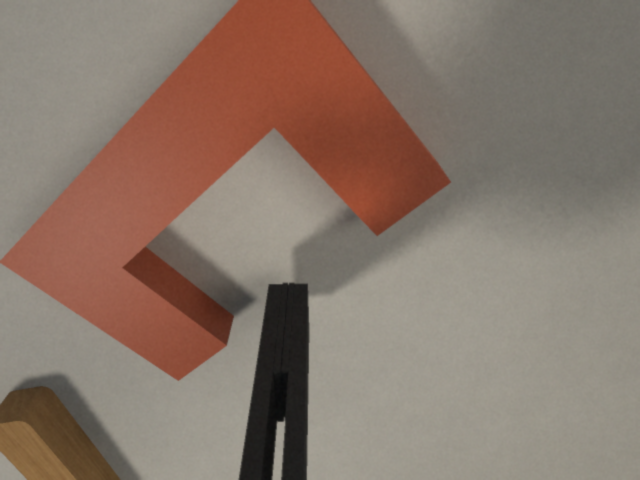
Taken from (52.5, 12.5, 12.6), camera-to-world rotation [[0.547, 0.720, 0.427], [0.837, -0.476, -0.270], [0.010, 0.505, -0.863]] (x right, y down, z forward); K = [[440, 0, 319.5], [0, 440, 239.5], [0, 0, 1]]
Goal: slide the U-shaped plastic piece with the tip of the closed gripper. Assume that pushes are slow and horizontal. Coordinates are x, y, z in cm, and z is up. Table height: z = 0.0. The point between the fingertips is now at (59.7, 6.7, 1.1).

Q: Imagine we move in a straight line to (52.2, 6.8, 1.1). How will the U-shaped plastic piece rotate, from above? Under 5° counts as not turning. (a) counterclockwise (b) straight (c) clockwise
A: b
